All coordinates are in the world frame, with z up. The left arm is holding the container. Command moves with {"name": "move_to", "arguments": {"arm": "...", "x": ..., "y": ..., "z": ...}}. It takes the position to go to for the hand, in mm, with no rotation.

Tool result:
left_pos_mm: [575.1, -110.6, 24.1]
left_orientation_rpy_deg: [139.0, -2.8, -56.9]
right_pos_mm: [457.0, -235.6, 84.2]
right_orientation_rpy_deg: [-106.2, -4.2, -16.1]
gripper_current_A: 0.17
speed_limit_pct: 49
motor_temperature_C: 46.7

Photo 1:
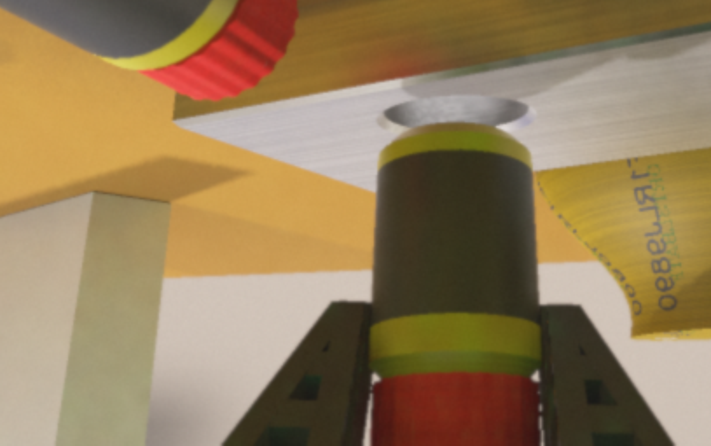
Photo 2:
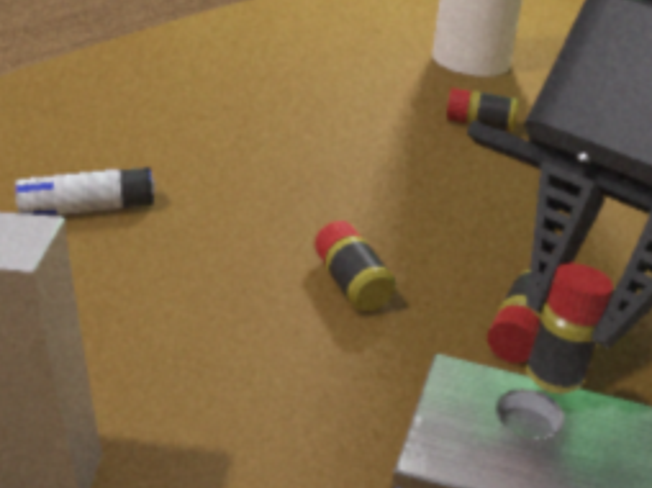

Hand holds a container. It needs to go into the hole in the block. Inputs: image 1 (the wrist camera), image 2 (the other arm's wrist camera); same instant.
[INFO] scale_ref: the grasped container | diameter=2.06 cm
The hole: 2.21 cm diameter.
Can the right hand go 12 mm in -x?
{"name": "move_to", "arguments": {"arm": "right", "x": 445.0, "y": -235.6, "z": 84.2}}
